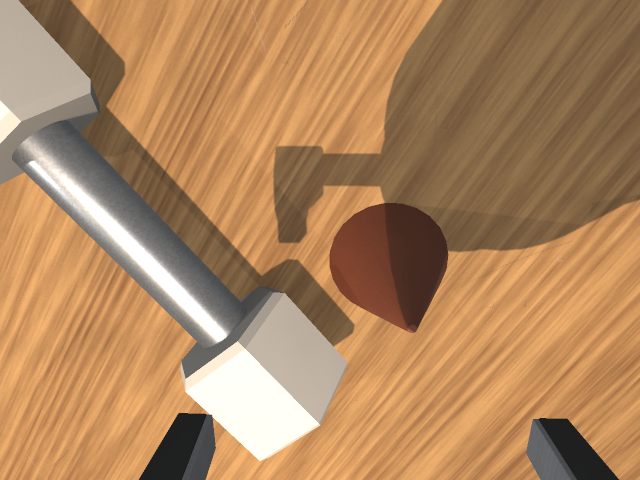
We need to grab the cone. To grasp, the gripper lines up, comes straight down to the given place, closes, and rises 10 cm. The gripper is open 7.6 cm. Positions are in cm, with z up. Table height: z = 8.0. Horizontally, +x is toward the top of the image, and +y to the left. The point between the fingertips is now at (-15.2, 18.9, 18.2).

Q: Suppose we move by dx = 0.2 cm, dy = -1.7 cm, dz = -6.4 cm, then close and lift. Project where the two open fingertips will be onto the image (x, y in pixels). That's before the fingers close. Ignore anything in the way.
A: (301, 302) and (501, 304)

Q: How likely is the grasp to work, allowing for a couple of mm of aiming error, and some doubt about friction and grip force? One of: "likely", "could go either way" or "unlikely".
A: likely
